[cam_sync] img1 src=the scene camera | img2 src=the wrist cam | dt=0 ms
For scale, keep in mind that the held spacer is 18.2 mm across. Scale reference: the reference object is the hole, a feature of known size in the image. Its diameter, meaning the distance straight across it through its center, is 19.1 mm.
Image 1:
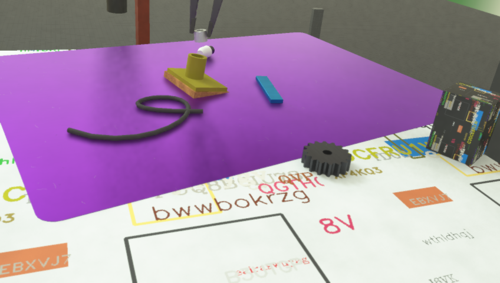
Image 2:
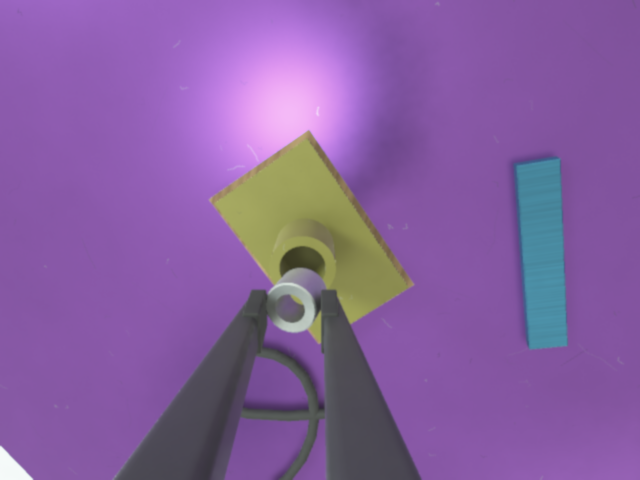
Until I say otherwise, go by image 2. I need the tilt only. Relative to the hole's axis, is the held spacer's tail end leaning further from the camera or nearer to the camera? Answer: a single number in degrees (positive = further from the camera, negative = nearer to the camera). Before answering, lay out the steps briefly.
Leading end at (303, 291)
10 mm back along its center line: (294, 302)
If it were straight, that would be at (302, 302)
The difference has a component of 1.3 px further from the camera
At about 2.68 px/mm, that's 1.3 / 2.68 = 0.5 mm
Its tail end leans asin(0.5 / 10) = 3° that way, so its leading end points nearer to the camera
Answer: 3
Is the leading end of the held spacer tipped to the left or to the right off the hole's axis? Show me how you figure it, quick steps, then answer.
Leading end at (303, 291)
10 mm back along its center line: (294, 302)
If it were straight, that would be at (302, 302)
The difference has a component of 7.4 px to the left
At about 2.9 px/mm, that's 7.4 / 2.9 = 2.6 mm
Its tail end leans asin(2.6 / 10) = 15° that way, so its leading end points to the right
Answer: Right
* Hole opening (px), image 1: (197, 55)
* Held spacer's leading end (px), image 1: (201, 41)
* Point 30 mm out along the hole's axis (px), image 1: (201, 35)
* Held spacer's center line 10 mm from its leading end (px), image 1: (200, 34)
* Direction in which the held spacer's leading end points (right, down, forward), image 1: [0.04, 0.91, 0.41]
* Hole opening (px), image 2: (302, 268)
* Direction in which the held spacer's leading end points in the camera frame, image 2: [0.26, -0.28, 0.92]
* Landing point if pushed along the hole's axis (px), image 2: (304, 271)
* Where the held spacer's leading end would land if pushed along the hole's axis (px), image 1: (198, 56)
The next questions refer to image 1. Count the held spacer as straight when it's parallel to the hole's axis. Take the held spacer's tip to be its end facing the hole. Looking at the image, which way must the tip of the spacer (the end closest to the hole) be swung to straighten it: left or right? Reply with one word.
left
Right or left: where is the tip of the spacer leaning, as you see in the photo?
right
